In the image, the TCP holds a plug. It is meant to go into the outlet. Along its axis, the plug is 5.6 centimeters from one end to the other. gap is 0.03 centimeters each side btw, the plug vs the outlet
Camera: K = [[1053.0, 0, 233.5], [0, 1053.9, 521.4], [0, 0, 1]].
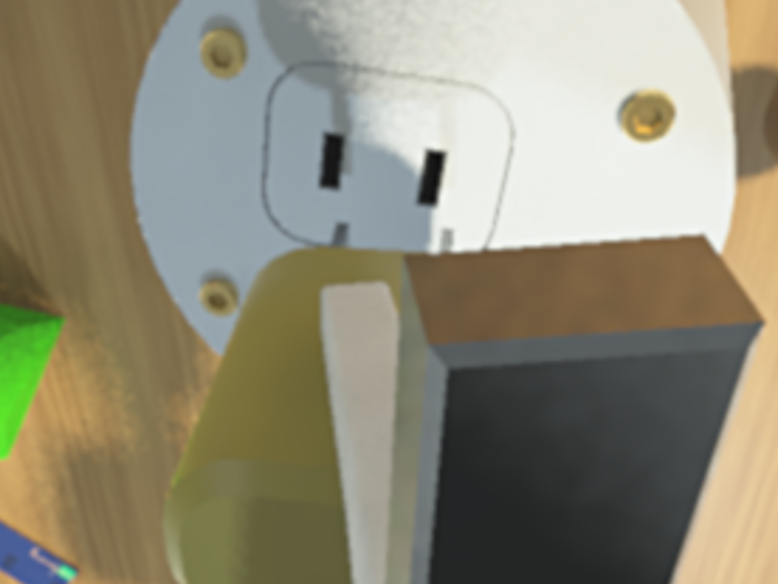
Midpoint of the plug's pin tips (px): (394, 246)
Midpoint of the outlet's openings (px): (381, 170)
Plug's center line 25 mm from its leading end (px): (366, 366)
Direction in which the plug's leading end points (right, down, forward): [0.22, -0.69, 0.69]
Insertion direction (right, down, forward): [0.29, -0.69, 0.67]
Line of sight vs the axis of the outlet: 28°
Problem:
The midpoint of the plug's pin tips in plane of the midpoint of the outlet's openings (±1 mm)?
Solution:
No
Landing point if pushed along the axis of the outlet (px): (405, 215)
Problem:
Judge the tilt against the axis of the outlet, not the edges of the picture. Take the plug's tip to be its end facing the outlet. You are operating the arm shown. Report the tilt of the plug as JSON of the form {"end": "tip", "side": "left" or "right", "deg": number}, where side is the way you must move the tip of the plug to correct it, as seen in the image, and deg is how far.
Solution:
{"end": "tip", "side": "right", "deg": 4}
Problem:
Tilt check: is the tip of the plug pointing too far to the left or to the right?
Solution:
left
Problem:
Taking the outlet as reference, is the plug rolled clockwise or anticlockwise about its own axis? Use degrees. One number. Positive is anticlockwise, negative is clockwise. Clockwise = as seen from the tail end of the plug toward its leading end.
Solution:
+5
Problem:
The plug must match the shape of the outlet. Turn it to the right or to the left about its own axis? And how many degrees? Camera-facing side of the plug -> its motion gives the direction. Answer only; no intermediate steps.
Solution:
5° right
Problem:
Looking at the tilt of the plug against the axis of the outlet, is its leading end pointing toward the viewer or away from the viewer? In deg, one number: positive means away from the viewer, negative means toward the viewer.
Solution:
+1
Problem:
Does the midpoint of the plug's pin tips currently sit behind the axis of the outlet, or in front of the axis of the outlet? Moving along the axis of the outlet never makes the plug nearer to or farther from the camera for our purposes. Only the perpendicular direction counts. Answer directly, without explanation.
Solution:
Behind
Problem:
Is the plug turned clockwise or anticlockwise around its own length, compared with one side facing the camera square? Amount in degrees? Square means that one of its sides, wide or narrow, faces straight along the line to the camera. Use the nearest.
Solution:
9° anticlockwise
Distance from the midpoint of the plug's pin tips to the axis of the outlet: 6.8 mm
